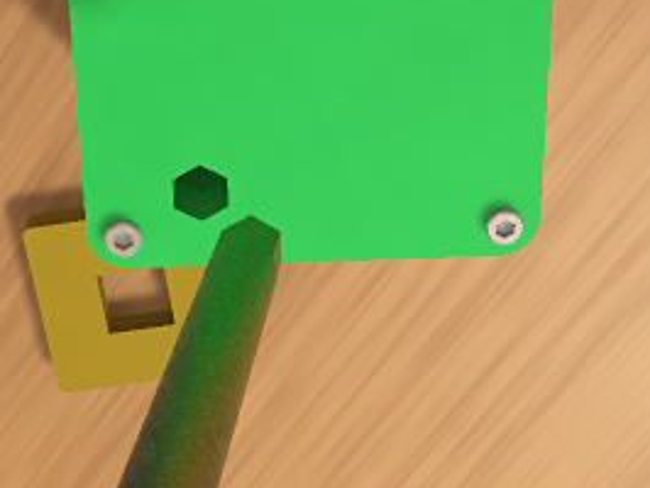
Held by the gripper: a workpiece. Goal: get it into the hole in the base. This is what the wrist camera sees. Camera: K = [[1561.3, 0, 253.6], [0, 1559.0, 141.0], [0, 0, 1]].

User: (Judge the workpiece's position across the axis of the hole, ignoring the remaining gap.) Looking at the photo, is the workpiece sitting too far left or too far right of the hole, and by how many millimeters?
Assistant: Too far right, 7 mm
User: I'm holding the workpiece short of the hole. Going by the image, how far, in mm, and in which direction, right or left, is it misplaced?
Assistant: 7 mm, right
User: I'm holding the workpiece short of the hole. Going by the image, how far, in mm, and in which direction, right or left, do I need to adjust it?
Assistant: 7 mm, left
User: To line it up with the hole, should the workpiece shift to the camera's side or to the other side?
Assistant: the other side
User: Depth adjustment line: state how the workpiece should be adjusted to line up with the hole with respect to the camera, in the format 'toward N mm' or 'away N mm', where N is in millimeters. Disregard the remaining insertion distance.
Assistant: away 8 mm
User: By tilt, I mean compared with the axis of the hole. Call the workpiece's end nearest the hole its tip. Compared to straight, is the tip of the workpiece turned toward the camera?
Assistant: No
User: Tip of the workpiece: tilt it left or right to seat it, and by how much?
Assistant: Left by 8°
